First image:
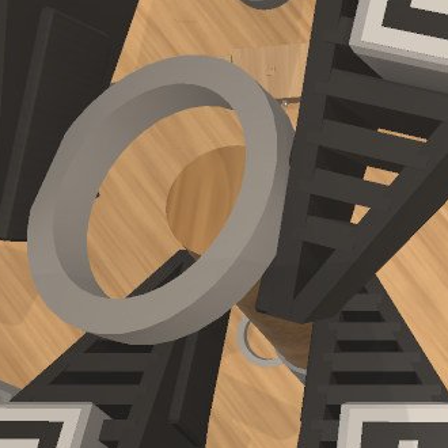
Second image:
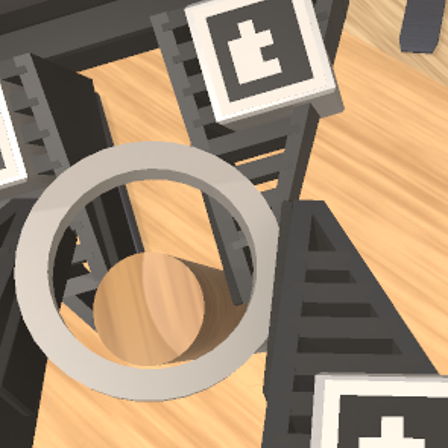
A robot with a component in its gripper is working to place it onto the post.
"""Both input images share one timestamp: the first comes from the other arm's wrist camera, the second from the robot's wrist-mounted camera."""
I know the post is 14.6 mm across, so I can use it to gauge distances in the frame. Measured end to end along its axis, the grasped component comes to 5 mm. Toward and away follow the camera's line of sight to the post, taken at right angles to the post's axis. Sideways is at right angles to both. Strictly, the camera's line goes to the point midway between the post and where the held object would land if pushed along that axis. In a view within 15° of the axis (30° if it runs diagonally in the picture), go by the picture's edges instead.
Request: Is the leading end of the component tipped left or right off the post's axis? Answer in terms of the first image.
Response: right

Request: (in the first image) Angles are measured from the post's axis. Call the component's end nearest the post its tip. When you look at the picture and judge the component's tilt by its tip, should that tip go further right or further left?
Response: The tip should go further left.

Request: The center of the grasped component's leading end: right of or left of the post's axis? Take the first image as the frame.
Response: left

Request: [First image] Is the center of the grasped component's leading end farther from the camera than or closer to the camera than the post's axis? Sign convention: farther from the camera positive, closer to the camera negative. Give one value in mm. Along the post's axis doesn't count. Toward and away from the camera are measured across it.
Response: 0

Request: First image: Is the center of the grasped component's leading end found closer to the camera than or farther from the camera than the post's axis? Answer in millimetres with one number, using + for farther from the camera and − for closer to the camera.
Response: 0
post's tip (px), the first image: [229, 199]
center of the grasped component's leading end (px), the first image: [175, 204]
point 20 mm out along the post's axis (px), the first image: [157, 93]
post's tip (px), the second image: [148, 308]
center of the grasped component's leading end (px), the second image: [155, 273]
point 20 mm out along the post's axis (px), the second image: [86, 304]
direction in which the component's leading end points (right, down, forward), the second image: [-0.21, 0.24, 0.95]
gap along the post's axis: 5 mm
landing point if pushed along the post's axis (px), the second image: [168, 275]
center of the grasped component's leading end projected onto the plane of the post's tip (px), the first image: [194, 226]

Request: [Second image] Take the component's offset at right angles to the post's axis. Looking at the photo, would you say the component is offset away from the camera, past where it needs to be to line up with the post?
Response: No

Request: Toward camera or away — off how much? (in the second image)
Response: 2 mm toward the camera.
